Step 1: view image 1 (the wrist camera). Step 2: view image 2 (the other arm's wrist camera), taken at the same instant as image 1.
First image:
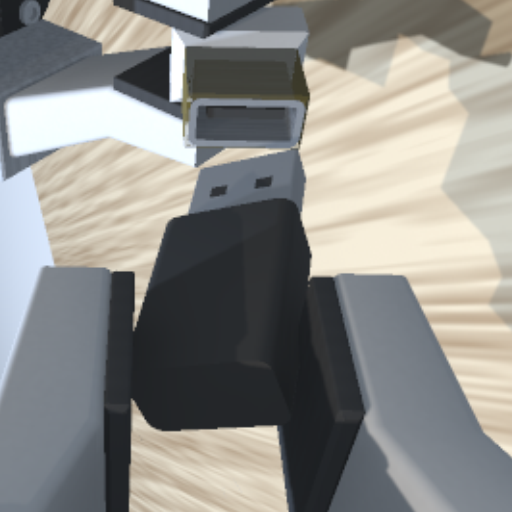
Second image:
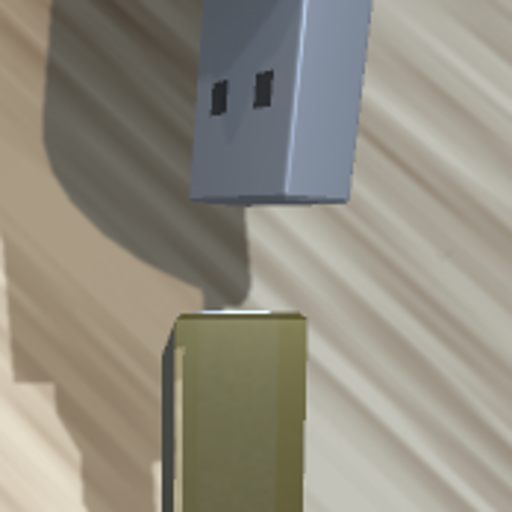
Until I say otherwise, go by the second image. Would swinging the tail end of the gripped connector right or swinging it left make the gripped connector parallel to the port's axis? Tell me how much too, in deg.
left, 4 deg
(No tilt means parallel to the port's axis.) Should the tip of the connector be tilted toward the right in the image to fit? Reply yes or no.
yes
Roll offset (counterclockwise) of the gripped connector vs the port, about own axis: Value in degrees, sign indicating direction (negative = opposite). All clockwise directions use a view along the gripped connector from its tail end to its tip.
+23
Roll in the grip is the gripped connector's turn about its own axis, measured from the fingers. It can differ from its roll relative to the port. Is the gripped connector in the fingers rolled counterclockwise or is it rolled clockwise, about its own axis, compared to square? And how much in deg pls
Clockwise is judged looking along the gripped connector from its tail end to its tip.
counterclockwise, 23 deg
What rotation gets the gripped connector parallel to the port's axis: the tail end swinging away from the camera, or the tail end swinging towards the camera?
away
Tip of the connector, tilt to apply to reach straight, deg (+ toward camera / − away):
11°
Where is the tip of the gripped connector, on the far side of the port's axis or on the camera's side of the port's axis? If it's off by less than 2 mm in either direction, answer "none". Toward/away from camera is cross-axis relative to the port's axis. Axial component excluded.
none
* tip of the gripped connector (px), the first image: (252,173)
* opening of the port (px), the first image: (245,123)
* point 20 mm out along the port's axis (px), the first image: (260,221)
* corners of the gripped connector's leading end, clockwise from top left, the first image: (199,167), (298,146), (306,178), (210,197)
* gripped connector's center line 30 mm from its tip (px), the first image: (213,361)
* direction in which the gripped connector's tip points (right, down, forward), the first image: [0.23, -0.75, 0.62]
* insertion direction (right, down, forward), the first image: [0.03, -0.73, 0.68]
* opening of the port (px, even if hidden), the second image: (227,331)
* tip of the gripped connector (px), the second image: (264,203)
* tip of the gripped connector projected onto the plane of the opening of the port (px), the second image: (261,332)
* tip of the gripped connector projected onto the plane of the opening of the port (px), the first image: (247,139)
